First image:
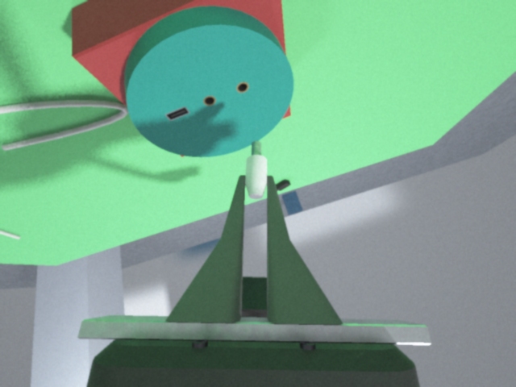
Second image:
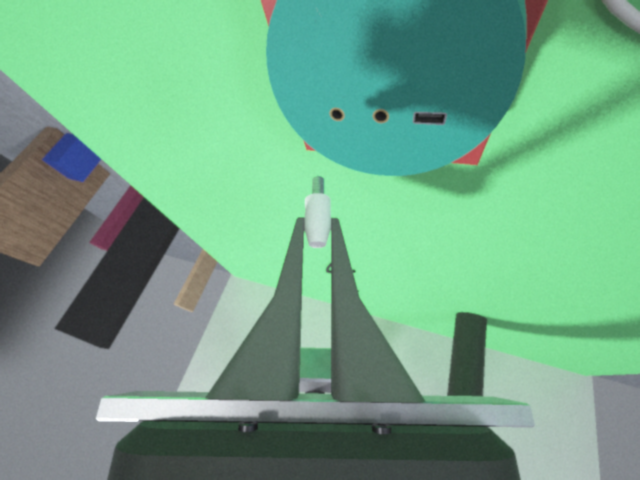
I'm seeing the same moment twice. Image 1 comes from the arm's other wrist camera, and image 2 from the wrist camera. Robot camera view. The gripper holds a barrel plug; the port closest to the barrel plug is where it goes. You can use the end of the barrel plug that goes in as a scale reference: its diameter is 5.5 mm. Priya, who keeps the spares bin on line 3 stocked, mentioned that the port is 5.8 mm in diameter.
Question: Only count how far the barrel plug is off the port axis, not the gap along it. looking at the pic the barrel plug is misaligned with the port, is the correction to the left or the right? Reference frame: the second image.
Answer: to the left

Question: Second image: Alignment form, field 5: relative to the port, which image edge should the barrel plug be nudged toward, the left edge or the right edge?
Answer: Left edge
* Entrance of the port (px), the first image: [242, 87]
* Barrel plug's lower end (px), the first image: [256, 142]
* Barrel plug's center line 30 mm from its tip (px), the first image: [255, 194]
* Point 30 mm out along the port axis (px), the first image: [256, 127]
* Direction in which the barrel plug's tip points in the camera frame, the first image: [0.01, -0.92, 0.39]
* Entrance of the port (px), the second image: [337, 114]
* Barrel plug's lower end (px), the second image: [318, 178]
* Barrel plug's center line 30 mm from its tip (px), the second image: [317, 242]
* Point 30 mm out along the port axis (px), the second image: [318, 160]
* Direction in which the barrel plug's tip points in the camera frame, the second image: [0.01, -0.92, 0.39]
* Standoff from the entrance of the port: 39 mm
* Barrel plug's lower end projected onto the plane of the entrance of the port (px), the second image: [342, 115]
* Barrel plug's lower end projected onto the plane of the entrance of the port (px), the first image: [238, 88]
